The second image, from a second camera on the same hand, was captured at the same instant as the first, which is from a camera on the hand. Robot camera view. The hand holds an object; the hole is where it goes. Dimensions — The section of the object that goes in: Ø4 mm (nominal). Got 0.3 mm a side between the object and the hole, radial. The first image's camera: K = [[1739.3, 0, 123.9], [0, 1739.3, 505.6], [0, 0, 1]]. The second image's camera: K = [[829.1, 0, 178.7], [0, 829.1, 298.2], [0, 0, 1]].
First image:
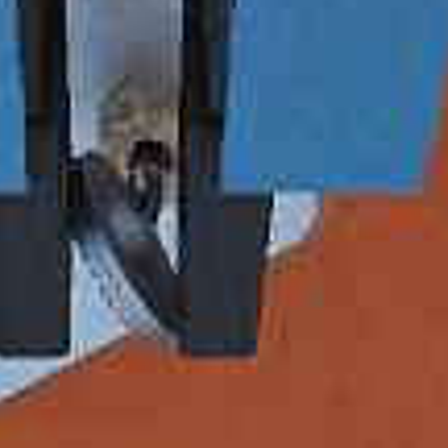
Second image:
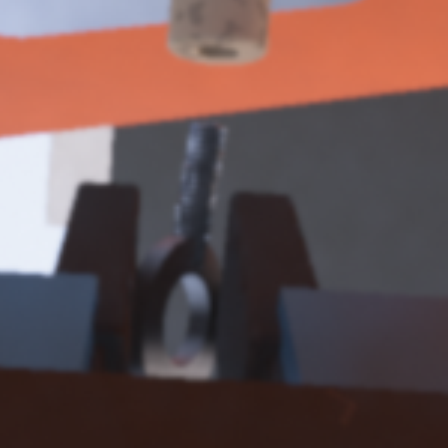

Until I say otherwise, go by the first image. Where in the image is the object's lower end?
(147, 182)

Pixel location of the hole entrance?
(150, 161)

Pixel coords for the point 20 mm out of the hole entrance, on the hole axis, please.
(153, 244)

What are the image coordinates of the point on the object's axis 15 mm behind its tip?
(131, 230)

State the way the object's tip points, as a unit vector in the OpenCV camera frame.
[0.11, -0.44, 0.89]

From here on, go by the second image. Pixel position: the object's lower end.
(209, 127)

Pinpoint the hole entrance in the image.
(217, 52)

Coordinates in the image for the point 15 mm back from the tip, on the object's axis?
(186, 266)

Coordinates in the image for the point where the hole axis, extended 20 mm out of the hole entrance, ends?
(205, 240)

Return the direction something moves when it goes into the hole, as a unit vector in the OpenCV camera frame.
[0.06, -1.00, -0.04]

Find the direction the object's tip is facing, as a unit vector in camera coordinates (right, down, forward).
[0.16, -0.98, 0.08]

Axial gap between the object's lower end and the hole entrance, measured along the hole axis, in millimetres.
8.1 mm

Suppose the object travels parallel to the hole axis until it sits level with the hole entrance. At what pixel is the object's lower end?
(214, 50)

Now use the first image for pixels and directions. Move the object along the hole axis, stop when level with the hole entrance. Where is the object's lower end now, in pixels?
(146, 151)

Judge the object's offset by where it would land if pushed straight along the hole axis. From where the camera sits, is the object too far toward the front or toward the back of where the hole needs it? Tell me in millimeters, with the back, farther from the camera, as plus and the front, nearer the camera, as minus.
-1.0 mm

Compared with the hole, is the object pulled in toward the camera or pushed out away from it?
Pulled in

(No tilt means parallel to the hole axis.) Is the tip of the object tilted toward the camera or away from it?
away

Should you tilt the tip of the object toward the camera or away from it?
toward
